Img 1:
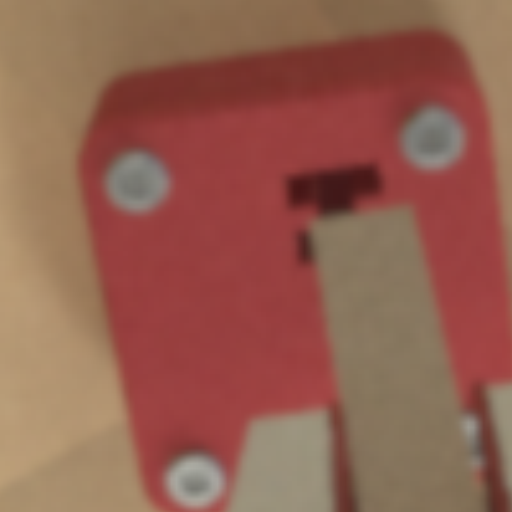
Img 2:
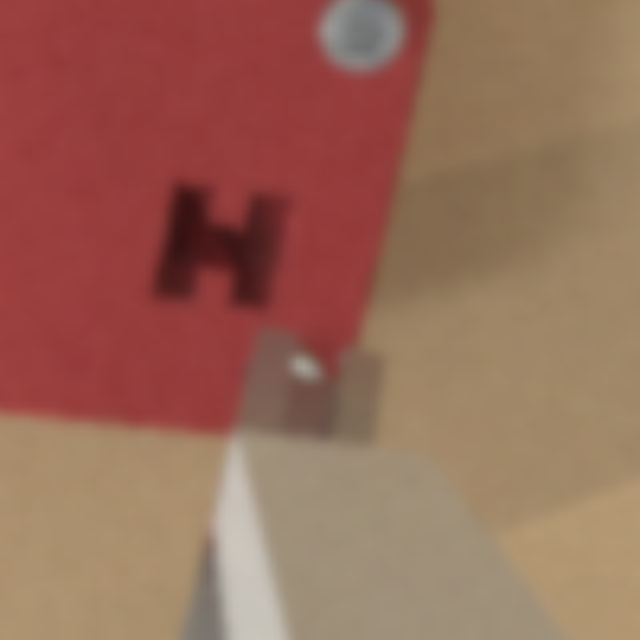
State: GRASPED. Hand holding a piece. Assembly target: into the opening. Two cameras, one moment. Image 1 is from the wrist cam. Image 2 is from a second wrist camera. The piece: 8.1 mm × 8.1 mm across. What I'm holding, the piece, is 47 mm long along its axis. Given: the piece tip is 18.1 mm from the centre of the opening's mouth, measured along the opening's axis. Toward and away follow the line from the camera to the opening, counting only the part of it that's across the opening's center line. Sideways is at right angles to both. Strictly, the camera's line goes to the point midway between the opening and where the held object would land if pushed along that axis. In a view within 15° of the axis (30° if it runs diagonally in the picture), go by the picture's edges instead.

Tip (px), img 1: (366, 253)
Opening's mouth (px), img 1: (337, 214)
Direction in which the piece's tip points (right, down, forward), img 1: [-0.11, -0.68, 0.72]
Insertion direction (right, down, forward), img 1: [-0.03, -0.45, 0.89]
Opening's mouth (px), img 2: (223, 248)
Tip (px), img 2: (309, 396)
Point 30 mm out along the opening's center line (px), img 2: (316, 447)
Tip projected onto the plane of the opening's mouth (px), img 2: (254, 283)
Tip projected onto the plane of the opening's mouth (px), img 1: (358, 182)
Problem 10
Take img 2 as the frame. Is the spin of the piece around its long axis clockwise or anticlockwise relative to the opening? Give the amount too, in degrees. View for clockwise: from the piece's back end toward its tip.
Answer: 0°
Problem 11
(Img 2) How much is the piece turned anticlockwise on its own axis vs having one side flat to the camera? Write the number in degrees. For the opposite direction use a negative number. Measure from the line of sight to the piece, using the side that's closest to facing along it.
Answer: -3
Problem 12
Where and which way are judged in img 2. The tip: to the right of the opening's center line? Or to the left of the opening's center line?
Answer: Right
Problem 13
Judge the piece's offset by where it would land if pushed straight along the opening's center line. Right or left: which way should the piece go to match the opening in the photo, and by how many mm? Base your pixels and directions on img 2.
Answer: Left, 0.9 mm
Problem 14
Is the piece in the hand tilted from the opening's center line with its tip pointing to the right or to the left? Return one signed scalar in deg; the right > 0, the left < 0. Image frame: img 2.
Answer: 15
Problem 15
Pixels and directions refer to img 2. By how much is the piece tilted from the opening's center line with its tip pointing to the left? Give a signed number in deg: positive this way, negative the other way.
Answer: -15
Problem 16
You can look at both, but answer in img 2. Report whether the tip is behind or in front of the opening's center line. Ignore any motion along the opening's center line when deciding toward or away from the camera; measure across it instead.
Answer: Behind
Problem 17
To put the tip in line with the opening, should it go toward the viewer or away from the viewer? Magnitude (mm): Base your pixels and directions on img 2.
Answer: Toward, 3.4 mm
